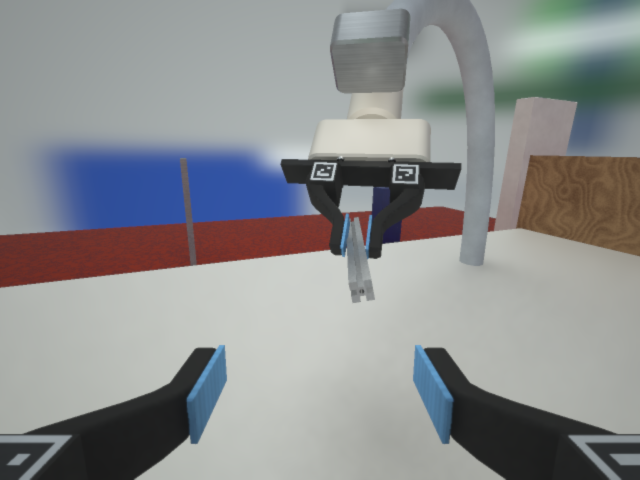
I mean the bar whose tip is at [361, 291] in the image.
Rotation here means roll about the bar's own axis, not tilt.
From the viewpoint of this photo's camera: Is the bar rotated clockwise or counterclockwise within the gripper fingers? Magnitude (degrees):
13° counterclockwise
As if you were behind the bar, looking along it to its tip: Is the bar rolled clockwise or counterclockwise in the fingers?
Clockwise
